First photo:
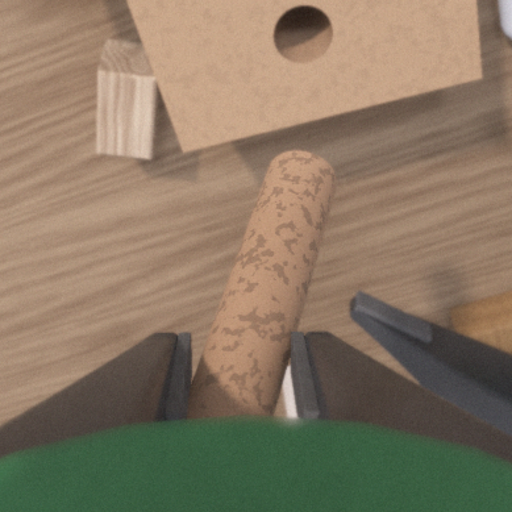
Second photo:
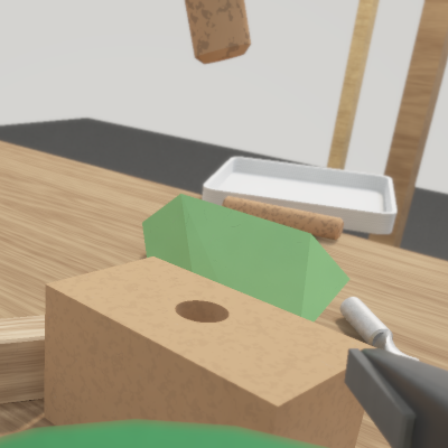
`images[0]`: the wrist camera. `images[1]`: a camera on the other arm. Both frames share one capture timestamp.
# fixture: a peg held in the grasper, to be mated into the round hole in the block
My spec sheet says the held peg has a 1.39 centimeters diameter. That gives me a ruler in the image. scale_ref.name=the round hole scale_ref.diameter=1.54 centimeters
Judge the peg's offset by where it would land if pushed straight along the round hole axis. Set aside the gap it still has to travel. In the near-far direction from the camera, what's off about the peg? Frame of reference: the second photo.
It's too far from the camera.
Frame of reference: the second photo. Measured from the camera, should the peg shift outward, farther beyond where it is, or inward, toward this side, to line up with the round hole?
Inward
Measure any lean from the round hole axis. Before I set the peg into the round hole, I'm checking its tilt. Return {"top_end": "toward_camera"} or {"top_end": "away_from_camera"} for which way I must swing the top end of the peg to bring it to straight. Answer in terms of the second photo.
{"top_end": "toward_camera"}
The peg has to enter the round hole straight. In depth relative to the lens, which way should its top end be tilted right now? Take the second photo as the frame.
Toward the lens
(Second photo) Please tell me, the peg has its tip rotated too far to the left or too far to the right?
Too far to the right.
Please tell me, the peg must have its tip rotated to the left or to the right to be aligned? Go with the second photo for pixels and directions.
To the left.
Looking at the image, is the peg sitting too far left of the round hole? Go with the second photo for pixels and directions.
Yes
